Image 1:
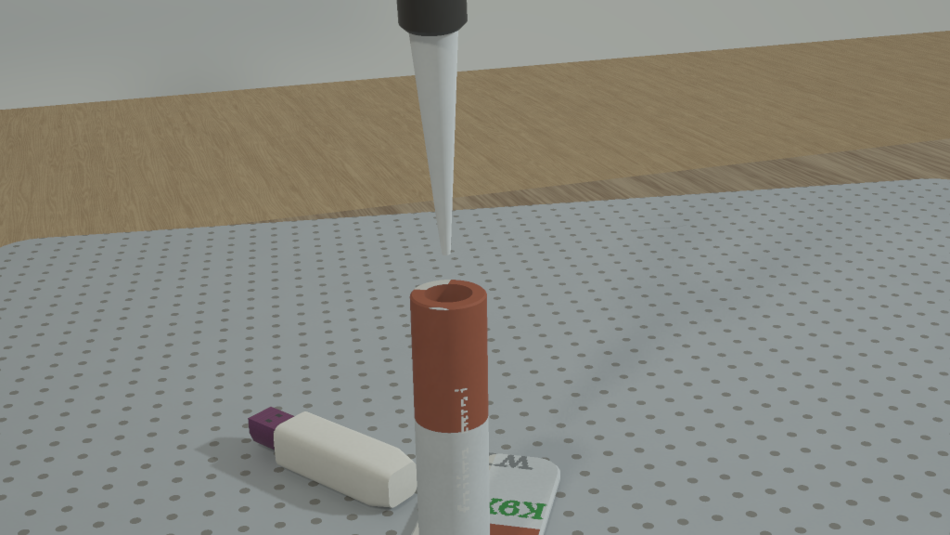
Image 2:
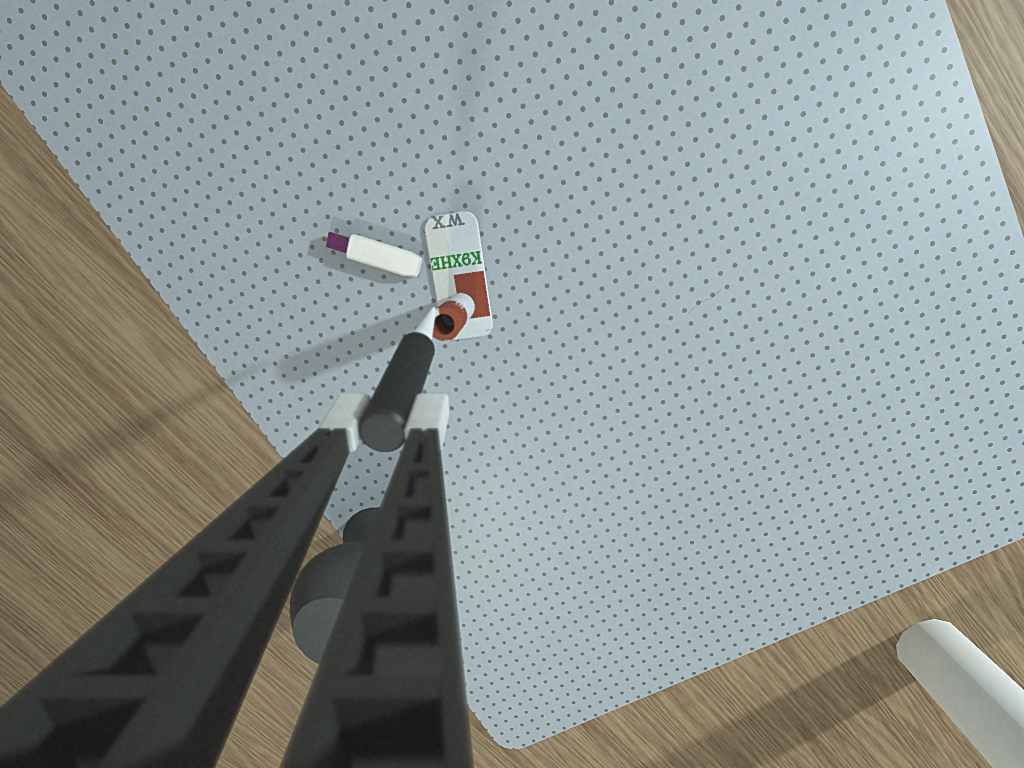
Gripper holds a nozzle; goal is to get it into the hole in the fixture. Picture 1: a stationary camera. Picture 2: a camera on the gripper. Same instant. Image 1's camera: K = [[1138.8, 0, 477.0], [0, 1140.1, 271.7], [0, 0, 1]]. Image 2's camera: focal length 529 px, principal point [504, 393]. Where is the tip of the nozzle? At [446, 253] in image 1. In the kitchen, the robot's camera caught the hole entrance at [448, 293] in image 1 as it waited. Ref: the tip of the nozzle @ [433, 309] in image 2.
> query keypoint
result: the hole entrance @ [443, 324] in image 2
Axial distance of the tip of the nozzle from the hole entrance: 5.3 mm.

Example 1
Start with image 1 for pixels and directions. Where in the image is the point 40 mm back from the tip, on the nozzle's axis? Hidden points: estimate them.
[435, 62]
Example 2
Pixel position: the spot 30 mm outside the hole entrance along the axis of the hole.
[444, 143]
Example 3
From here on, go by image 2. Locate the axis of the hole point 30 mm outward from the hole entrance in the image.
[432, 336]
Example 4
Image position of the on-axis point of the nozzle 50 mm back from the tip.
[415, 351]
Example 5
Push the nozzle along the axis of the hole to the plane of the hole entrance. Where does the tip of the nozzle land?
[435, 307]
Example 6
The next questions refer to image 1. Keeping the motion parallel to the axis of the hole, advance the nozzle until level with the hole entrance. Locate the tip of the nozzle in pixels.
[446, 277]
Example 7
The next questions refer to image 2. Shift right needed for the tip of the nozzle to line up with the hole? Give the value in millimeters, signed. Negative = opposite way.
3.4
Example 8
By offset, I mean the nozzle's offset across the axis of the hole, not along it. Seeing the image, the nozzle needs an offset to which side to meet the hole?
The right
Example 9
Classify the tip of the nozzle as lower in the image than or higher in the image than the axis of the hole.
higher
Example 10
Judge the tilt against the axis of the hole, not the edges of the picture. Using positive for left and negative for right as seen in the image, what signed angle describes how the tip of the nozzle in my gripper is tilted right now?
2°
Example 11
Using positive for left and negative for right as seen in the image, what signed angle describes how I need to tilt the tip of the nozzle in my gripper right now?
-2°
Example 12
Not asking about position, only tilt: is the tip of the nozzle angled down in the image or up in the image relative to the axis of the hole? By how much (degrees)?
up, 9°
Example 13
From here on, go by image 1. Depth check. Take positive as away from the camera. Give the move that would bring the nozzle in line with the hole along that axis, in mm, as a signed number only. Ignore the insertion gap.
-8.1
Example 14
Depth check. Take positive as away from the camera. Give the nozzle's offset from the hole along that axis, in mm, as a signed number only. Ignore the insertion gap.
+8.1
